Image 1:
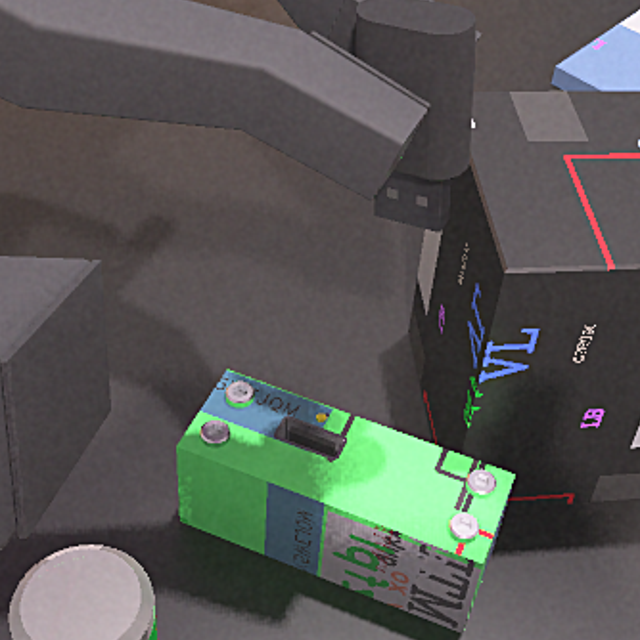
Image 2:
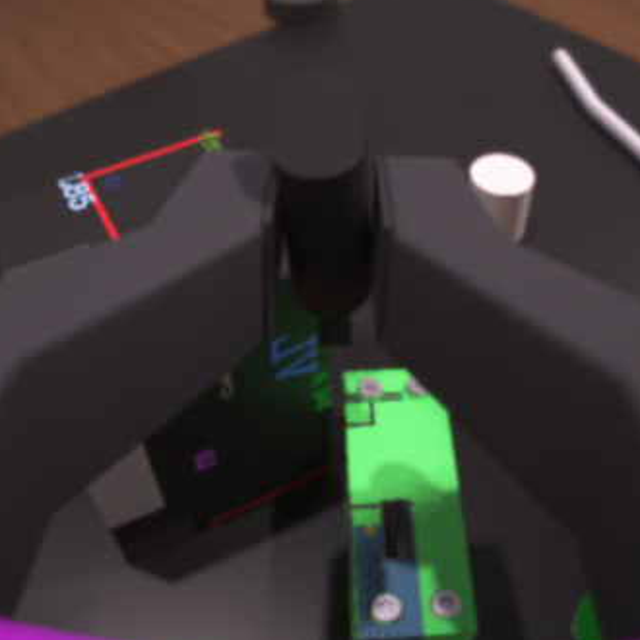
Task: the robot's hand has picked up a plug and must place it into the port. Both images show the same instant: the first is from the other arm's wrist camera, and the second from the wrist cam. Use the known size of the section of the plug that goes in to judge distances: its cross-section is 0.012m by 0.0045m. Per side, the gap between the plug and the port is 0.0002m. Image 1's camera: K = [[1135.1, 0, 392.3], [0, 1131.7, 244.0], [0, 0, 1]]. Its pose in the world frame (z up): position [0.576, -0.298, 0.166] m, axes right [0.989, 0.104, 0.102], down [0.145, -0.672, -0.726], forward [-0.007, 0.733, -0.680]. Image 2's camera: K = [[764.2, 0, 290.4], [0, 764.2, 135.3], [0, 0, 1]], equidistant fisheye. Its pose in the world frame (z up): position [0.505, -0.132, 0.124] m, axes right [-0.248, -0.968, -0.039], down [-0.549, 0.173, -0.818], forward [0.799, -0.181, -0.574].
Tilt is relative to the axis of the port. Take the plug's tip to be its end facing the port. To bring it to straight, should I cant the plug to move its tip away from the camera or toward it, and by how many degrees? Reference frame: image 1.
Tip away from the camera, 5°
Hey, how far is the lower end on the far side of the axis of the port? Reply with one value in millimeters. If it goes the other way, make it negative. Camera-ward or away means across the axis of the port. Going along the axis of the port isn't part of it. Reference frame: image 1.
8.0
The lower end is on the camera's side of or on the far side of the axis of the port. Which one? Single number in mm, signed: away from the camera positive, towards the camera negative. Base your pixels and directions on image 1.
8.0
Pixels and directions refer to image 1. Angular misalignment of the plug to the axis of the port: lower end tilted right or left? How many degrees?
Right, 6°
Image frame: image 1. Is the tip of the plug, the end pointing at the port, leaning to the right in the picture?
Yes
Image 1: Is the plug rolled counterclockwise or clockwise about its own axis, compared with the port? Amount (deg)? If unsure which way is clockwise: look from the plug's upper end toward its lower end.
Clockwise, 3°
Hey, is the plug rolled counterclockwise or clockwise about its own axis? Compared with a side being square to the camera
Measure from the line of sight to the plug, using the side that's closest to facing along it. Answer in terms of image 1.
Clockwise
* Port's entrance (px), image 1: (310, 437)
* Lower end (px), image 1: (411, 217)
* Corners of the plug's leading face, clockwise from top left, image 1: (384, 202), (449, 219), (440, 233), (373, 216)
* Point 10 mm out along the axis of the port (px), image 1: (313, 405)
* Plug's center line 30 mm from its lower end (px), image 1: (414, 59)
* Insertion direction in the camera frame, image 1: [-0.10, 0.73, 0.68]
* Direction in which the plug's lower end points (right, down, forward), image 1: [0.00, 0.79, 0.61]
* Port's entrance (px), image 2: (397, 529)
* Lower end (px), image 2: (337, 312)
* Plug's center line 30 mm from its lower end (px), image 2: (324, 168)
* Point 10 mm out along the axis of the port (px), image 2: (401, 506)
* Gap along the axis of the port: 52.9 mm
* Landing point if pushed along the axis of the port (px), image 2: (335, 485)
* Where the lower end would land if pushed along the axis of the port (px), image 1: (382, 413)
